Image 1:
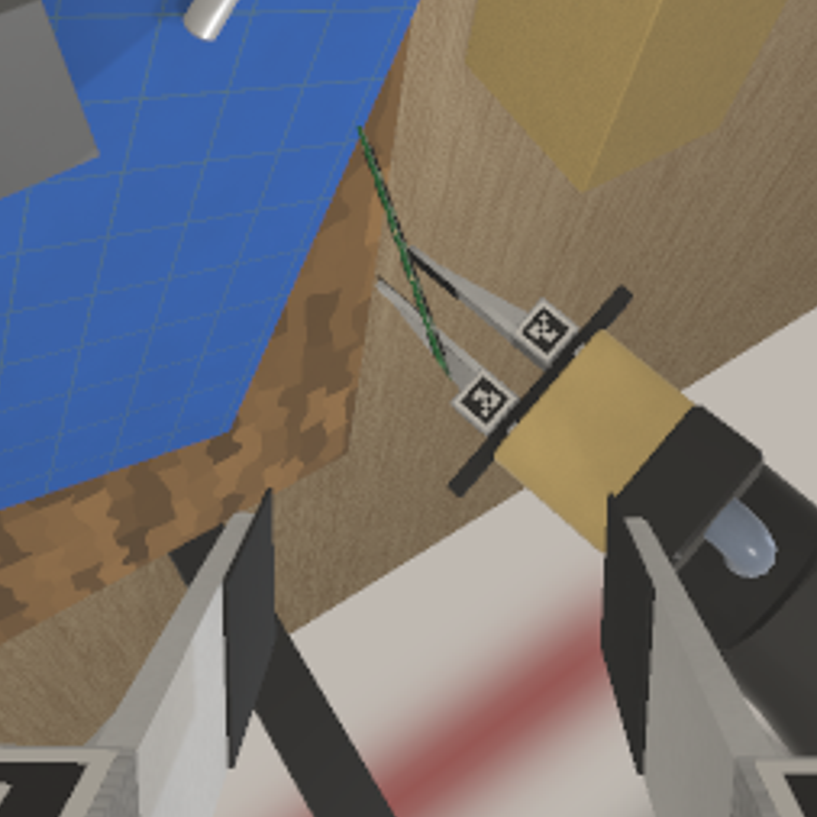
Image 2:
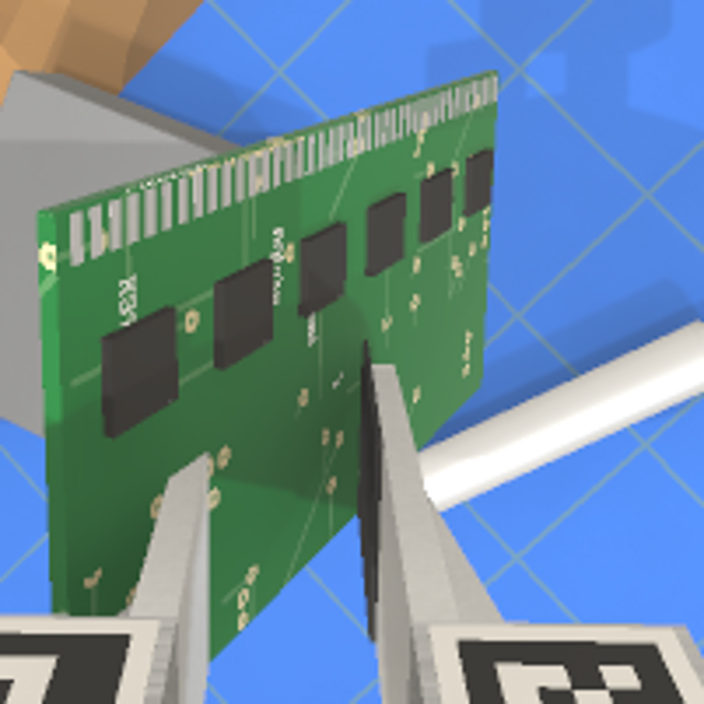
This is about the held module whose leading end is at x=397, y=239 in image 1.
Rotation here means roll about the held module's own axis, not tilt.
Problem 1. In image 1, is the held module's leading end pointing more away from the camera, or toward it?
Toward
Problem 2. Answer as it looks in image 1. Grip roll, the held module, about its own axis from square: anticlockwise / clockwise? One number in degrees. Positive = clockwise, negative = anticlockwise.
30
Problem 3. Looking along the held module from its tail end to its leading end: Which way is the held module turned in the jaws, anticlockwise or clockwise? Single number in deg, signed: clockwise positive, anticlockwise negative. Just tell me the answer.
-30
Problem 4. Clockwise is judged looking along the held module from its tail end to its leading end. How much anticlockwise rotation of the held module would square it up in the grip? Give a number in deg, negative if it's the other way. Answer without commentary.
-30
